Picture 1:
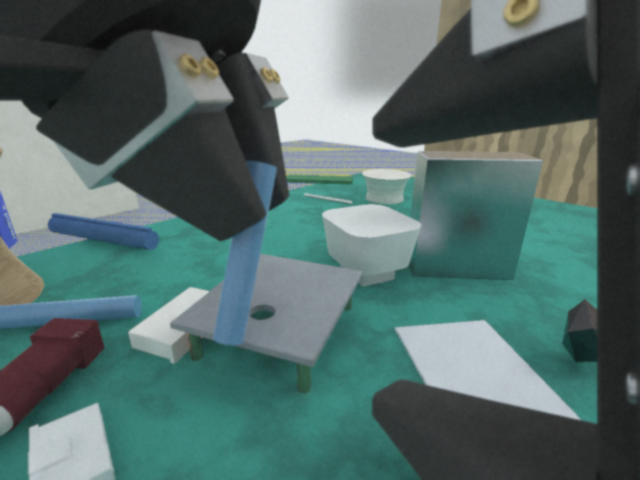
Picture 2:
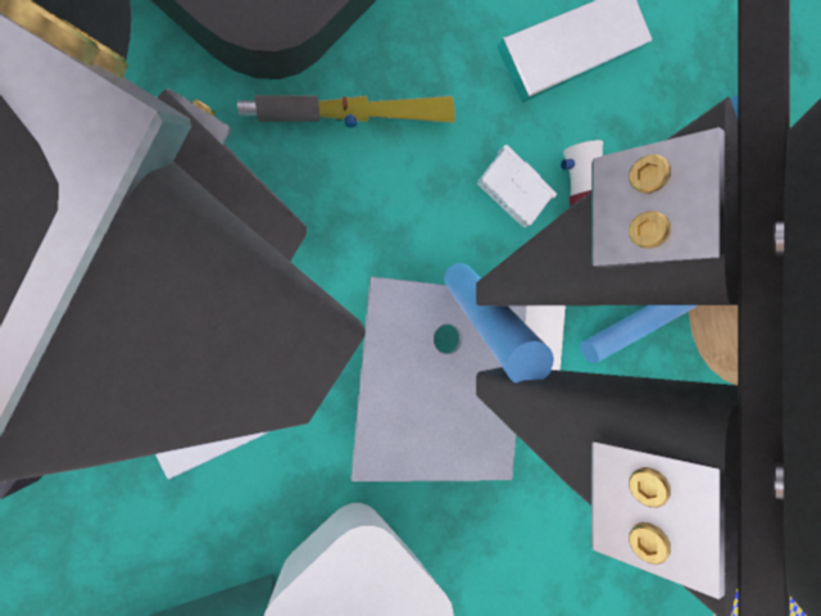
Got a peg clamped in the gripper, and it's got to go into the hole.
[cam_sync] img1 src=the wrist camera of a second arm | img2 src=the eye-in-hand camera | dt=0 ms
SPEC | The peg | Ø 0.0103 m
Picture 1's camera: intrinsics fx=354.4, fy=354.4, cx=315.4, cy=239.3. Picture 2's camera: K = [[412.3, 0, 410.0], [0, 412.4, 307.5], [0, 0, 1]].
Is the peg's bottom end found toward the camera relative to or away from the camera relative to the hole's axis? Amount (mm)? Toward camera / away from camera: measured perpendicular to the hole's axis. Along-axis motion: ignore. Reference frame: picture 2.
Away, 3.2 mm
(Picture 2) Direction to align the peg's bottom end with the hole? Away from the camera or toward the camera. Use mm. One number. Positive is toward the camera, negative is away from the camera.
3.2
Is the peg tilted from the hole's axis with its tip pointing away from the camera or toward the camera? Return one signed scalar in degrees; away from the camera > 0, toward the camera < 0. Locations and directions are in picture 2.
6
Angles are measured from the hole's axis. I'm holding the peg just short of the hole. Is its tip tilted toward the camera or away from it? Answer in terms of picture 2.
Away from the camera.
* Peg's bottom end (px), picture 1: (228, 339)
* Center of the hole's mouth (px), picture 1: (262, 312)
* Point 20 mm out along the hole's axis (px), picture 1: (259, 266)
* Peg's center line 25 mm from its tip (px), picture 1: (242, 267)
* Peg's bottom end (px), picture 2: (459, 277)
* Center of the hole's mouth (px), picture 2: (447, 339)
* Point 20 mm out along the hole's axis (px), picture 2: (470, 344)
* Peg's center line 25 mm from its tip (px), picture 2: (480, 303)
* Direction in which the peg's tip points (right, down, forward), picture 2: [-0.14, -0.36, 0.92]
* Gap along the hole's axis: 2.1 mm
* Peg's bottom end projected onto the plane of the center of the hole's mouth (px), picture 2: (456, 278)
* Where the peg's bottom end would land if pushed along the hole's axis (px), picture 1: (229, 344)
